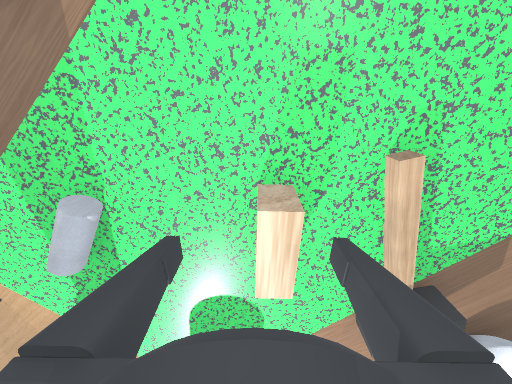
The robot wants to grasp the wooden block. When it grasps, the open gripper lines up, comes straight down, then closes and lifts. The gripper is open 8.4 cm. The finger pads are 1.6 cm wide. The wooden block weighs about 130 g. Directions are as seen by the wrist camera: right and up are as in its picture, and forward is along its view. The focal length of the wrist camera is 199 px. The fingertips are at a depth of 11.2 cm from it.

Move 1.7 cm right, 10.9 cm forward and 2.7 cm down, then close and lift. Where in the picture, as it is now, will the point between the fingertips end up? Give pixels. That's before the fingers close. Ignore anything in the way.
[271, 244]

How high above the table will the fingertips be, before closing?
1.7 cm

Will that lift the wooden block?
Yes.
